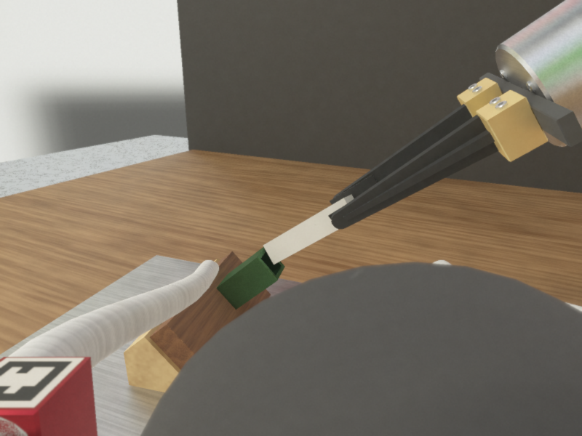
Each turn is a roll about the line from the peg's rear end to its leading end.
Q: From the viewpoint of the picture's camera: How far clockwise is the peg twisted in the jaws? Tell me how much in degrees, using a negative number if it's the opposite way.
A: 23.4
